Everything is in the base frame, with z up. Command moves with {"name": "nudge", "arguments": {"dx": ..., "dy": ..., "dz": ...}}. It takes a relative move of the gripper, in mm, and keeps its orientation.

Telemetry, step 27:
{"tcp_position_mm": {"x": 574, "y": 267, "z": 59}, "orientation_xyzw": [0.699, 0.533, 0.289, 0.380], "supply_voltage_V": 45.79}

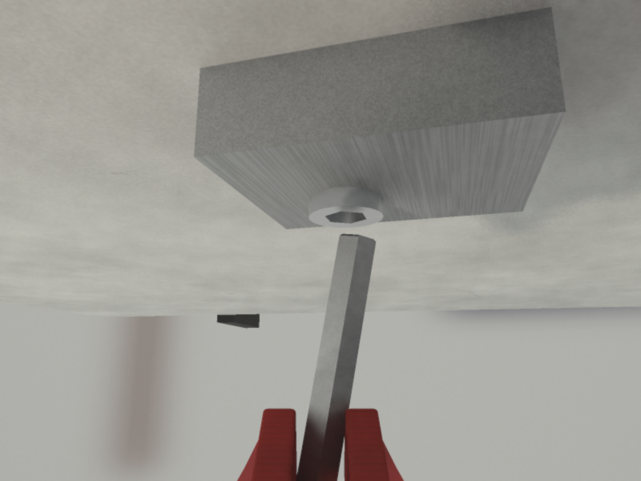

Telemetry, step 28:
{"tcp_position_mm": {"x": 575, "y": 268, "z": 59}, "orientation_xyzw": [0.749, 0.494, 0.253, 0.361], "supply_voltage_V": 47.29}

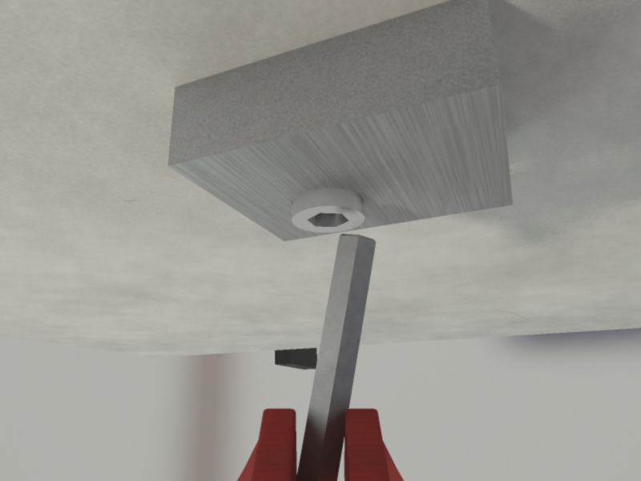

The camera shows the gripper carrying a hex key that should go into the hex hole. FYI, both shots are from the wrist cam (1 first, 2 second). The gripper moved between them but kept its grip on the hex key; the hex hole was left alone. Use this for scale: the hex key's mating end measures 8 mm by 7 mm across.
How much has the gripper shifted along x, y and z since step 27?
{"x": 1, "y": 1, "z": 0}
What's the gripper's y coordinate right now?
268 mm
